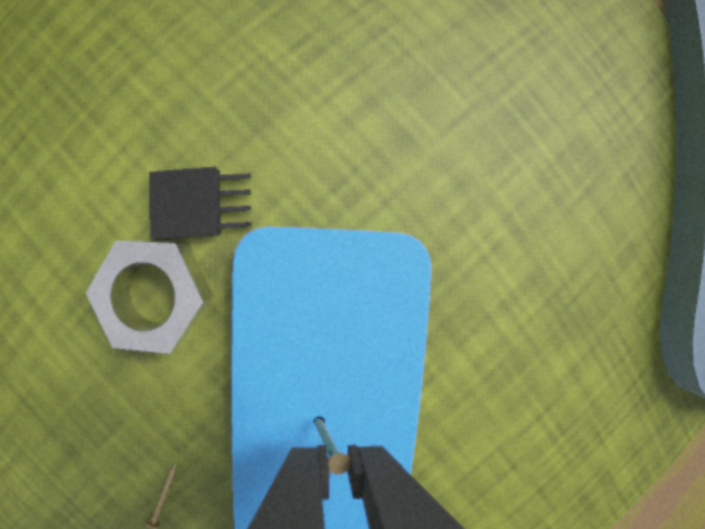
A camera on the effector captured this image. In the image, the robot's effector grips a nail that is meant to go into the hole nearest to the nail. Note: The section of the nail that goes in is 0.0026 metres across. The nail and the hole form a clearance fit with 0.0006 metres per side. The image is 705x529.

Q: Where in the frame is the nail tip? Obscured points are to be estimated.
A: [316, 418]

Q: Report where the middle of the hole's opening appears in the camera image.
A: [319, 421]

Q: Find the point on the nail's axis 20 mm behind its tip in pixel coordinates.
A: [330, 446]

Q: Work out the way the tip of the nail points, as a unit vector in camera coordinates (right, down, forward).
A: [-0.15, -0.19, 0.97]

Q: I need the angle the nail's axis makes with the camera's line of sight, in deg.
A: 24

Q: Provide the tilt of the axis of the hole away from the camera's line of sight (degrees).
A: 22

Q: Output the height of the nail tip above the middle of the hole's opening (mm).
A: 4

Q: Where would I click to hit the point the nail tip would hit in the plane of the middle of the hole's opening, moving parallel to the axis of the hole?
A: [315, 414]

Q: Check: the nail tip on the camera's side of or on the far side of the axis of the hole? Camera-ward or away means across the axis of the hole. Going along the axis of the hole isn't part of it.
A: Camera's side

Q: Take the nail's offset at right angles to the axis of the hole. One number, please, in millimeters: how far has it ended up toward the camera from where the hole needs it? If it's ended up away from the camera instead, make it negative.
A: +3 mm

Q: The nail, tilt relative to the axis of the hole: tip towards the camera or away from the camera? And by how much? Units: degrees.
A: 2° towards

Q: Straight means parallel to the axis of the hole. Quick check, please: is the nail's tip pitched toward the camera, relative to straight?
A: Yes

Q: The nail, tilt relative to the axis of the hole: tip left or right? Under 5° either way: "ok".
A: Left

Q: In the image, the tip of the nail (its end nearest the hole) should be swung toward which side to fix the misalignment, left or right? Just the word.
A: right
